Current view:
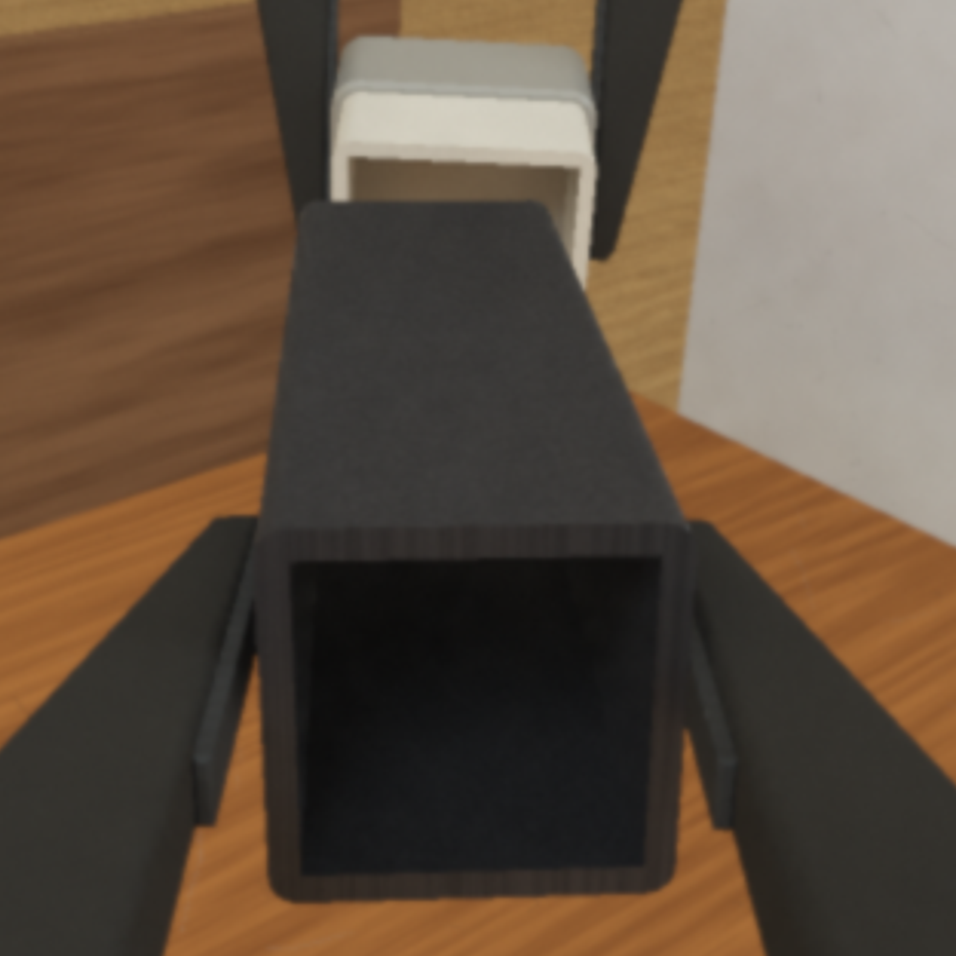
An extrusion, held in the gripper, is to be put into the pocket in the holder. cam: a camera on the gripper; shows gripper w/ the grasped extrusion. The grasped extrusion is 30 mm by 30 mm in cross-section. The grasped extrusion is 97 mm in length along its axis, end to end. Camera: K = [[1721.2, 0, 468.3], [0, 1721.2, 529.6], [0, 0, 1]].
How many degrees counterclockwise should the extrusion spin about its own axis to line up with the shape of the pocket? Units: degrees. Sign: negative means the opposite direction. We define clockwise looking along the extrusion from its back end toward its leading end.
-2

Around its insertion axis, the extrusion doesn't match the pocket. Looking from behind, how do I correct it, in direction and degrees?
Clockwise by 2°

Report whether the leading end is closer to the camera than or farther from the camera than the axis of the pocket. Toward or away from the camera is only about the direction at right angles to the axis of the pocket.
Closer

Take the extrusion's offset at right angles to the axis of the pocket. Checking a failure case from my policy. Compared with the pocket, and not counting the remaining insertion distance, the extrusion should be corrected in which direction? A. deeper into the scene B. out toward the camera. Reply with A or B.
A

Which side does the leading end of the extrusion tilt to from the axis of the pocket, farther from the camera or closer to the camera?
Farther

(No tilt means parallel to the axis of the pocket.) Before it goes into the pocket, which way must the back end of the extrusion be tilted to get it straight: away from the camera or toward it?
The back end must be tilted 8° away from the camera.

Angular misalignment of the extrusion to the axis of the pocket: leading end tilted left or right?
Left

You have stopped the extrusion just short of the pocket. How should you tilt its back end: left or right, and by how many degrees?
Left, 3°
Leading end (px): (425, 322)
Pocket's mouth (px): (459, 269)
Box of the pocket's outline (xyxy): [345, 156, 580, 375]
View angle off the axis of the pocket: 23°
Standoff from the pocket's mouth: 31 mm
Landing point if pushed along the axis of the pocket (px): (428, 227)
